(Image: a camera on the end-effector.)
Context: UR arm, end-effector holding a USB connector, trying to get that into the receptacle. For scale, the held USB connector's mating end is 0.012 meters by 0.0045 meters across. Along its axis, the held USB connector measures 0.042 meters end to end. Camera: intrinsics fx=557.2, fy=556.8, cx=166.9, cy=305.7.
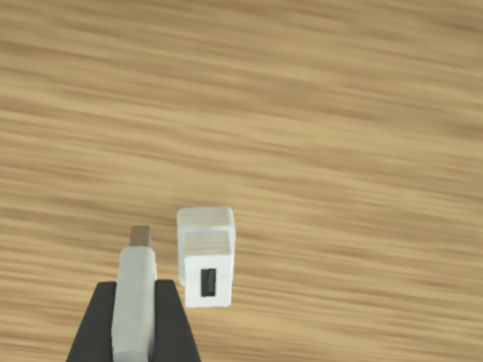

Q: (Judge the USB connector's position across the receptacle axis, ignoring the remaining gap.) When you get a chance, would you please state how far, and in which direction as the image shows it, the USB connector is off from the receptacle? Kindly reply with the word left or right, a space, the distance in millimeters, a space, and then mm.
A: left 18 mm
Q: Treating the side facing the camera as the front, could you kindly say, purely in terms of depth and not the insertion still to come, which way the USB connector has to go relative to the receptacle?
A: Toward the back
